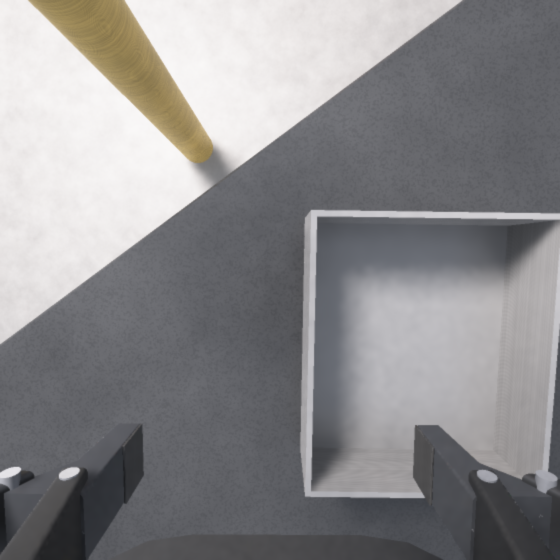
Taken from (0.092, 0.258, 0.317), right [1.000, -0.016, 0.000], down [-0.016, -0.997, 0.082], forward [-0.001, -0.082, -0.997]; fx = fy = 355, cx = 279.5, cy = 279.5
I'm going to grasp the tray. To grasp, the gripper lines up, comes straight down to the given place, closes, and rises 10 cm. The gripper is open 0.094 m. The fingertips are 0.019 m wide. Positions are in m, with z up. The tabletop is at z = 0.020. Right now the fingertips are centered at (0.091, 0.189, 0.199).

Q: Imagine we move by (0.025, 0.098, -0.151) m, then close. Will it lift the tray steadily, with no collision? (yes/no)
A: no

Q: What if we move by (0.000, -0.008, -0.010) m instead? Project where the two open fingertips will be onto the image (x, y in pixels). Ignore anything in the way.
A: (154, 456) and (404, 458)

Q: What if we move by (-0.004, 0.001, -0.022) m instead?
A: (154, 417) and (383, 419)
